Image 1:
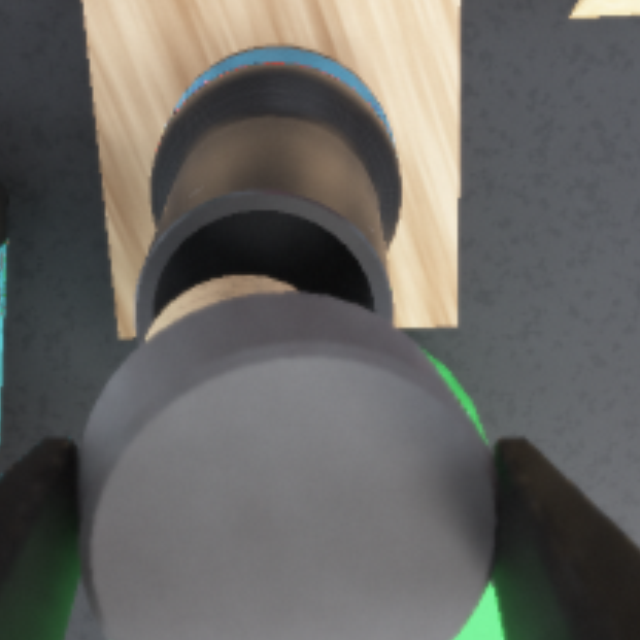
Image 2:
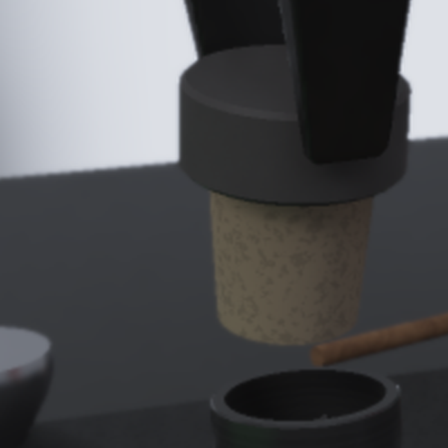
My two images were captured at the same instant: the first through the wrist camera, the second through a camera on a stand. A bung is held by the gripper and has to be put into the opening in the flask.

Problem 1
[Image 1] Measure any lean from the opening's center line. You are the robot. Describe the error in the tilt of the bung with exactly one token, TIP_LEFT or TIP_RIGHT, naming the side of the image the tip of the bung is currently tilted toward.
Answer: TIP_LEFT
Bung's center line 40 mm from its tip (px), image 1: [293, 534]
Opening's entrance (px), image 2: [305, 394]
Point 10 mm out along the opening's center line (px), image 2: [302, 338]
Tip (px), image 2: [287, 315]
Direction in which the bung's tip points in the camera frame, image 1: [-0.17, -0.41, 0.90]
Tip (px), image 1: [240, 373]
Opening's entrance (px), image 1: [263, 319]
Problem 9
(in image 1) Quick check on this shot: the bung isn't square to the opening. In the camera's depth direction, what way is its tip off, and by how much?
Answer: Away from the camera, 2°
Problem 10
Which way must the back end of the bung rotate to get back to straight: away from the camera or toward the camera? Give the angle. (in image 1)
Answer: Away from the camera, 2°
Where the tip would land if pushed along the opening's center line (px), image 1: [246, 331]
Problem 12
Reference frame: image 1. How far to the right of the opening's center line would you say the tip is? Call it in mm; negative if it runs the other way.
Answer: -2.0
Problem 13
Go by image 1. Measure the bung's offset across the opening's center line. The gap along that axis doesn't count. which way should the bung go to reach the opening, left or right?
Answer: right
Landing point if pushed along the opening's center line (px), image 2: [291, 392]
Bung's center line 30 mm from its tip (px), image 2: [293, 150]
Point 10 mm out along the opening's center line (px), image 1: [261, 348]
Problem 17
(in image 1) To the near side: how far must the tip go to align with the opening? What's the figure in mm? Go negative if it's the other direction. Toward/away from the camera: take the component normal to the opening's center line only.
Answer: 1.9
